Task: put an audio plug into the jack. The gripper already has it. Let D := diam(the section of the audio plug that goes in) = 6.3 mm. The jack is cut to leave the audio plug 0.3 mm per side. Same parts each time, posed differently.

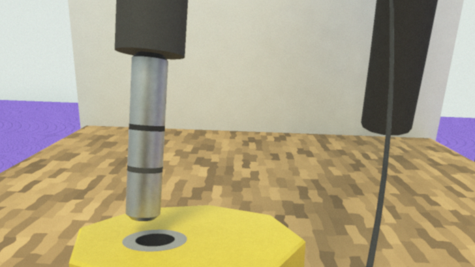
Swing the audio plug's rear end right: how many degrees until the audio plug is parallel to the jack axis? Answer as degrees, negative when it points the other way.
-3.0
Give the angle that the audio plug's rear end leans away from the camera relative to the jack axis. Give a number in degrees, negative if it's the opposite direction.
0.4
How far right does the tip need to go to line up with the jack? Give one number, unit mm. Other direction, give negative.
2
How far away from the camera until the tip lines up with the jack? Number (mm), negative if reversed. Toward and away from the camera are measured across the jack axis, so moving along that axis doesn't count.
-4
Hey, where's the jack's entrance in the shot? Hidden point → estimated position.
(155, 239)
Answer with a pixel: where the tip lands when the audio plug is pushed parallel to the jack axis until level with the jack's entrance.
(143, 233)

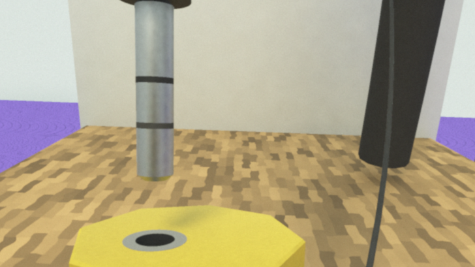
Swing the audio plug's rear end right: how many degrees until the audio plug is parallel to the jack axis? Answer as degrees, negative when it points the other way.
0.0
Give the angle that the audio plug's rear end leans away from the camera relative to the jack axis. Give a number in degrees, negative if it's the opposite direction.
0.0
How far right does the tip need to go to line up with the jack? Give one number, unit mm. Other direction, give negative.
0
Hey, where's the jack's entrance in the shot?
(155, 239)
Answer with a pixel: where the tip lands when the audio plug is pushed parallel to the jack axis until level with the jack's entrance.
(155, 239)

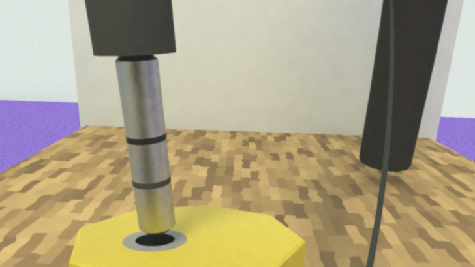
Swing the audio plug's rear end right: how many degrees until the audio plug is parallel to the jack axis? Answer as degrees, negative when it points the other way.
6.0
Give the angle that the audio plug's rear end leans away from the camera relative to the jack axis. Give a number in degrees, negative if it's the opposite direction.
-10.0
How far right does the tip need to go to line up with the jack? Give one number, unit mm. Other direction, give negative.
0
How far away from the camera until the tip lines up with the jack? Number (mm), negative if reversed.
1
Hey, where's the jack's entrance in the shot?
(155, 239)
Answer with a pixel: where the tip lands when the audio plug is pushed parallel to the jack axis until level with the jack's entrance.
(157, 241)

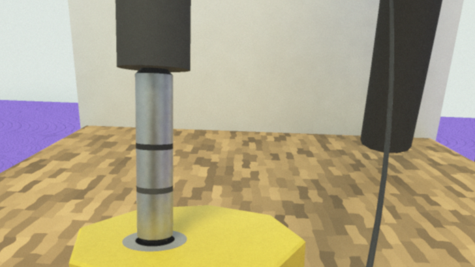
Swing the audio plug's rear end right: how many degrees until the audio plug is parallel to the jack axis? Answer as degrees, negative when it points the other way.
0.0
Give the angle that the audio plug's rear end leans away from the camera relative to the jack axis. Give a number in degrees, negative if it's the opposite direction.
0.0
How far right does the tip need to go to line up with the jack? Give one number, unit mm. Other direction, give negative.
0
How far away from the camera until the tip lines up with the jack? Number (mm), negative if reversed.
0
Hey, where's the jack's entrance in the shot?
(155, 239)
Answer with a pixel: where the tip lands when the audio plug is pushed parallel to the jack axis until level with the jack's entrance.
(155, 239)

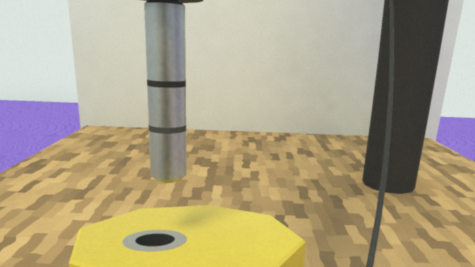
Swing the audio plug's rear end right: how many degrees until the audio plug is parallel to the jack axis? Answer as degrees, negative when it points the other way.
1.4
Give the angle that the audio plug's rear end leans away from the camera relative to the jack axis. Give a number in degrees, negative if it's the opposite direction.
-8.2
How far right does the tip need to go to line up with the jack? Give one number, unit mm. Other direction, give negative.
-2
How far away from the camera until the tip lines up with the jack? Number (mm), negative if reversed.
-1
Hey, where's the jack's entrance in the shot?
(155, 239)
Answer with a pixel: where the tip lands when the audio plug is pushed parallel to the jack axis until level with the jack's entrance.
(168, 237)

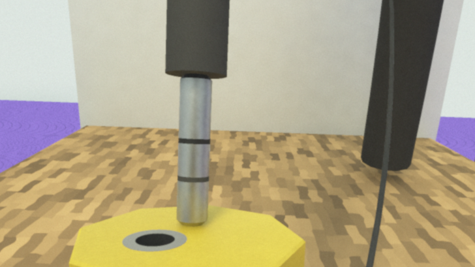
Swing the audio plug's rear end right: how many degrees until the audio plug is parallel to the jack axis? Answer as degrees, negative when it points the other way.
-1.2
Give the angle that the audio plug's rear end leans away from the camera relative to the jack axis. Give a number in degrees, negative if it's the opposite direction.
2.8
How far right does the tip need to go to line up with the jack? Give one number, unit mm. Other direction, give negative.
-7
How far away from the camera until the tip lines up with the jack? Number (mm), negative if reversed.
-8
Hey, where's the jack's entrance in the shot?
(155, 239)
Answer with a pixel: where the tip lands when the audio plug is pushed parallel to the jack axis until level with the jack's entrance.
(191, 224)

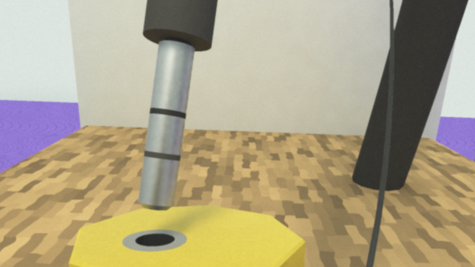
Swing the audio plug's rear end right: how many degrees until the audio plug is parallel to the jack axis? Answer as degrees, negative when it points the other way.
-7.6
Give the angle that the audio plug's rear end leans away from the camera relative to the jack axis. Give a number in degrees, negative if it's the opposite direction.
5.9
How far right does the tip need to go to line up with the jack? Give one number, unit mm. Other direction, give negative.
0
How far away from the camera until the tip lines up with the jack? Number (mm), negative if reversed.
0
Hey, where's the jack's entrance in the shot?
(155, 239)
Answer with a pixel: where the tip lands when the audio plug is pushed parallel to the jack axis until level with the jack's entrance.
(155, 239)

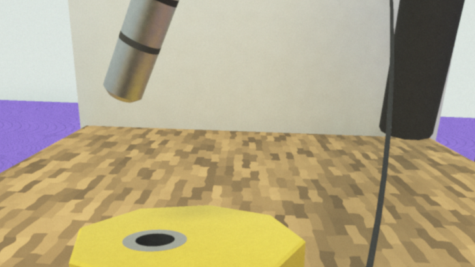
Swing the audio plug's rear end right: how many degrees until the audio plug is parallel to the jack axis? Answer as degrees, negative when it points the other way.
-19.0
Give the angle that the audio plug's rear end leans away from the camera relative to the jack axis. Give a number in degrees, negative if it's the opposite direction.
-23.3
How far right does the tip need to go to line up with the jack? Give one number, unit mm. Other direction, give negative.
5
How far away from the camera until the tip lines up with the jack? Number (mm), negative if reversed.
1
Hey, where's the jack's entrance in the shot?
(155, 239)
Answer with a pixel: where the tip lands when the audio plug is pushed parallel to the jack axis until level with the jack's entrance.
(124, 244)
